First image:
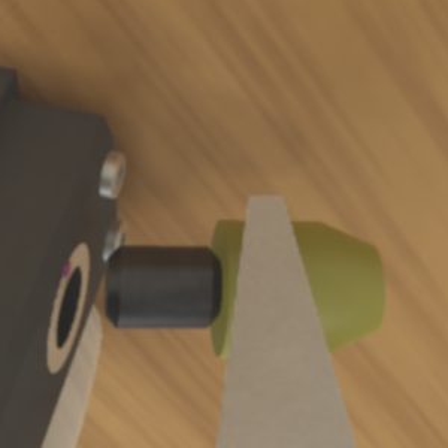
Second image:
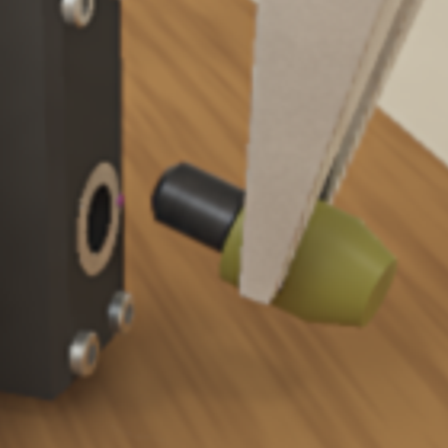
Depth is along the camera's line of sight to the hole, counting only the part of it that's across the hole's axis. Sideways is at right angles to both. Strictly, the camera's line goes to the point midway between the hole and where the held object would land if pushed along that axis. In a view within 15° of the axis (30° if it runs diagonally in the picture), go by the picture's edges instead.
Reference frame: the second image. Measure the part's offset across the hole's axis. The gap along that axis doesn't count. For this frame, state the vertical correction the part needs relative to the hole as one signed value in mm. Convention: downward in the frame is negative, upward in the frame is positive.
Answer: -5.7 mm
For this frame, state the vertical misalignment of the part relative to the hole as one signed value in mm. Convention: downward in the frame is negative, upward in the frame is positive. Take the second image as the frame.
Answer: +5.7 mm
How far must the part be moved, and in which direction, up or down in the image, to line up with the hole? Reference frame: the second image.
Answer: 5.7 mm down
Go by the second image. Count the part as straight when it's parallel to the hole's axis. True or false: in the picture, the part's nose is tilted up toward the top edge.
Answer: True
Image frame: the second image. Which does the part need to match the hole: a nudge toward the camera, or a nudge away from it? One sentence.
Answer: It needs a nudge toward the camera.
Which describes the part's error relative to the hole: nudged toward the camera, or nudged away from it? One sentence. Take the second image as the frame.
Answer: It's nudged away from the camera.
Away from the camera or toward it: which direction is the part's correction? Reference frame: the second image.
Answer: Toward the camera.
